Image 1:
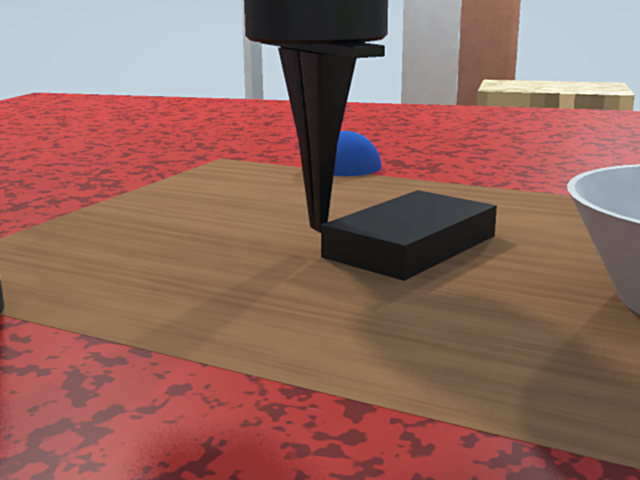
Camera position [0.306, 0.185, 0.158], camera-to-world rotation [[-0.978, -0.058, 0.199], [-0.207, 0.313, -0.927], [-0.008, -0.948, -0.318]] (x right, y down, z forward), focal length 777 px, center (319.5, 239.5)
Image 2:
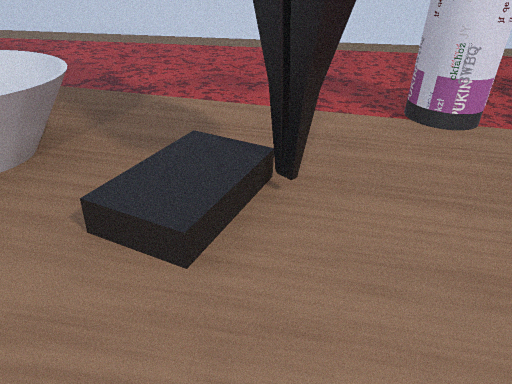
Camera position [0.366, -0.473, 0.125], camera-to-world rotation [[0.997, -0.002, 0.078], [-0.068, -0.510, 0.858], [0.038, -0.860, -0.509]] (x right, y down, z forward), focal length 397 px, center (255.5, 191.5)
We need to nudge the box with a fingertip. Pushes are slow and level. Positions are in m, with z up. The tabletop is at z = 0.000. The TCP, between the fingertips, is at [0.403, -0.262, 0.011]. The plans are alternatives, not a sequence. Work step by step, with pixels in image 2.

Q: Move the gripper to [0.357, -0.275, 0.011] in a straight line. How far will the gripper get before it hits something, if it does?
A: Path of the gripper's tip: [286, 175] to [209, 186]
Height above the table: 0.011 m to 0.011 m
After 0.009 m, a finger hits the box at [261, 160].
Answer: About 0.009 m

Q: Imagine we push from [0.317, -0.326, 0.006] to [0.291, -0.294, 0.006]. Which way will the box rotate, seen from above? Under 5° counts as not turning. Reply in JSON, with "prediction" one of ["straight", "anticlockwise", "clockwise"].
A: Center of mass: [190, 185]
Path: [118, 251] to [82, 212]
Looking along the push, its line passes 0.056 m left of the center of mass.
Pushing on the left turns it clockwise.
Answer: {"prediction": "clockwise"}

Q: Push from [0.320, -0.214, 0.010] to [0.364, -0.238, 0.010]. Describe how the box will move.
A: Center of mass: [190, 185]
Path: [159, 144] to [222, 160]
Looking along the push, its line passes 0.039 m left of the center of mass.
Pushing on the left turns it clockwise.
Answer: It slides, and turns clockwise by about 25° (seen from above).

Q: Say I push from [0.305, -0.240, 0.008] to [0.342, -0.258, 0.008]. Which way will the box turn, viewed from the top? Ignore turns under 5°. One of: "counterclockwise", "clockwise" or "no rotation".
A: Center of mass: [190, 185]
Path: [129, 163] to [185, 176]
Looking along the push, its line passes 0.012 m left of the center of mass.
Pushing on the left turns it clockwise.
Answer: clockwise

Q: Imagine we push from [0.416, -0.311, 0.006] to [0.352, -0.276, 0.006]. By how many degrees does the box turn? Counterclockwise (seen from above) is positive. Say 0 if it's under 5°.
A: Center of mass: [190, 185]
Path: [323, 229] to [201, 194]
The line of the push goes through the center of mass.
That leaves almost no lever to turn it.
Answer: 0

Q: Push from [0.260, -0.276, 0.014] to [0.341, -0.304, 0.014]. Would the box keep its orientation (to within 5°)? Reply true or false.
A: Center of mass: [190, 185]
Path: [31, 183] to [175, 211]
Looking along the push, its line passes 0.031 m right of the center of mass.
Pushing on the right turns it counterclockwise.
Answer: false

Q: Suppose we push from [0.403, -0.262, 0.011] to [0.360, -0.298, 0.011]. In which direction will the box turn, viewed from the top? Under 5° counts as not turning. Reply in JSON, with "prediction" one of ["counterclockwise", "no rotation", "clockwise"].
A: Center of mass: [190, 185]
Path: [286, 175] to [214, 208]
Looking along the push, its line passes 0.028 m left of the center of mass.
Pushing on the left turns it clockwise.
Answer: {"prediction": "clockwise"}
